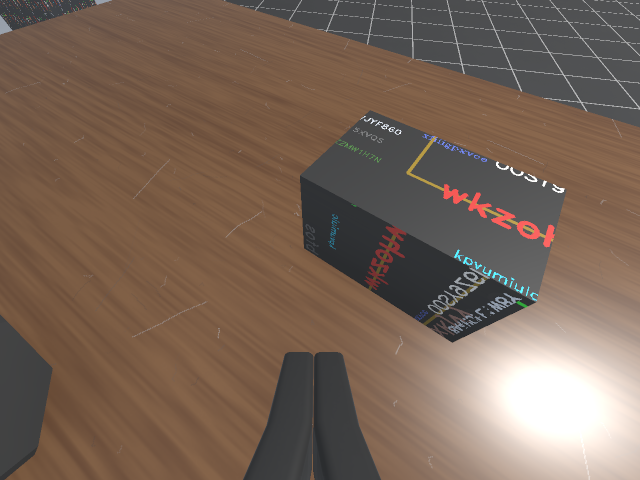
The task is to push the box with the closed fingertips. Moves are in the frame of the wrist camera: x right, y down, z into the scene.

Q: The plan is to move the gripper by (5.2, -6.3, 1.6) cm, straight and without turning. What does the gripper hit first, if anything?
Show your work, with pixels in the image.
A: Path of the gripper's tip: (313, 377) to (443, 200)
Height above the table: 1.3 cm to 3.4 cm
After 3.7 cm, a finger hits the box at (404, 267).
Answer: The box

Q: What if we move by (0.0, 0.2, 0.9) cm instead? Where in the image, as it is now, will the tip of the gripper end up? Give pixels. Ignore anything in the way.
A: (314, 371)

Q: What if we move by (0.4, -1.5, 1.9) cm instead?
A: (324, 317)
